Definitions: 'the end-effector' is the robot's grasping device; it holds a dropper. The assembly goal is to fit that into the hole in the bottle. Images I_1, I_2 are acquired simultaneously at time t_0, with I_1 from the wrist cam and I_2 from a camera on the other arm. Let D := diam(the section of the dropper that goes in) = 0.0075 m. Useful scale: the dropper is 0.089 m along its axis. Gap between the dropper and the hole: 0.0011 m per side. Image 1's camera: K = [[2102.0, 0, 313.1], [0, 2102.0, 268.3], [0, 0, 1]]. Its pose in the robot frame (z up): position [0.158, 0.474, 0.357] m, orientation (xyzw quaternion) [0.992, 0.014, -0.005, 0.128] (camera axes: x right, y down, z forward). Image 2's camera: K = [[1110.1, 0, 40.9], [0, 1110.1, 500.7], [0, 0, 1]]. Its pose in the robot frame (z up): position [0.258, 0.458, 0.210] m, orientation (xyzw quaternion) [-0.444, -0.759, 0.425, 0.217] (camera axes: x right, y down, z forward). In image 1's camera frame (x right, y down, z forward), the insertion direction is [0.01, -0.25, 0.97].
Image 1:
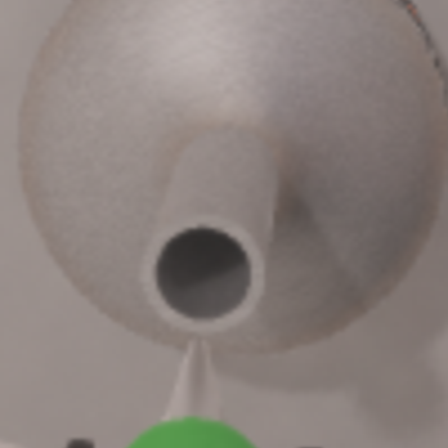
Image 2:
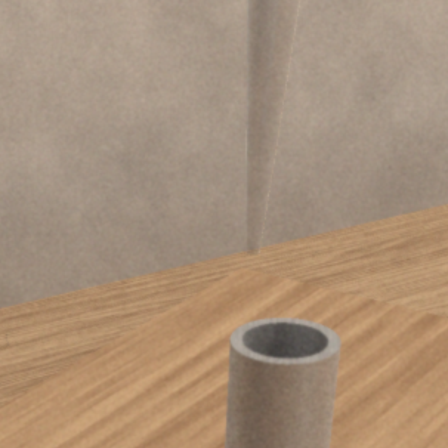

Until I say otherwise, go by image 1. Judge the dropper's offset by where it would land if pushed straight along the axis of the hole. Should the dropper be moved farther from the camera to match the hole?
No
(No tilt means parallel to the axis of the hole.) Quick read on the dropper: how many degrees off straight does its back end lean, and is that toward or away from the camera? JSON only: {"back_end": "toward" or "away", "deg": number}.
{"back_end": "toward", "deg": 3}
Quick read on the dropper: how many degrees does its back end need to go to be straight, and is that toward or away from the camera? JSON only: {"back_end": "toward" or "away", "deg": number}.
{"back_end": "away", "deg": 3}
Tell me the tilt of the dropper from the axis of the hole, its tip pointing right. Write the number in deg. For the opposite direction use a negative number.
-3
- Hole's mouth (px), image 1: [203, 273]
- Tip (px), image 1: [198, 344]
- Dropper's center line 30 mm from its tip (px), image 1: [194, 435]
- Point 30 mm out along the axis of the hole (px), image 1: [180, 363]
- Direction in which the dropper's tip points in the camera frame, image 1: [-0.04, -0.21, 0.98]
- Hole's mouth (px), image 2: [285, 340]
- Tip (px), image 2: [252, 252]
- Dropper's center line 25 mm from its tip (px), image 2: [272, 11]
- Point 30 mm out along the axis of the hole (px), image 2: [306, 61]
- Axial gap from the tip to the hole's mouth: 10 mm
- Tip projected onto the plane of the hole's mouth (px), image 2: [248, 333]
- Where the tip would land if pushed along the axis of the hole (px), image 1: [204, 316]
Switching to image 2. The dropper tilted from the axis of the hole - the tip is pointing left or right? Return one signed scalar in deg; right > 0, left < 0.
-1
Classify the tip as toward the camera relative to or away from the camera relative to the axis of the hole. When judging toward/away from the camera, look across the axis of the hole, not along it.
Away
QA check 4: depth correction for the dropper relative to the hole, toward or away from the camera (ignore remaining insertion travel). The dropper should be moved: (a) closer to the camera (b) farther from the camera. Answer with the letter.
a
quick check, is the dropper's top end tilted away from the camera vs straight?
no
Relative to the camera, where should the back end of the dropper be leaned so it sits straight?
Away from the camera
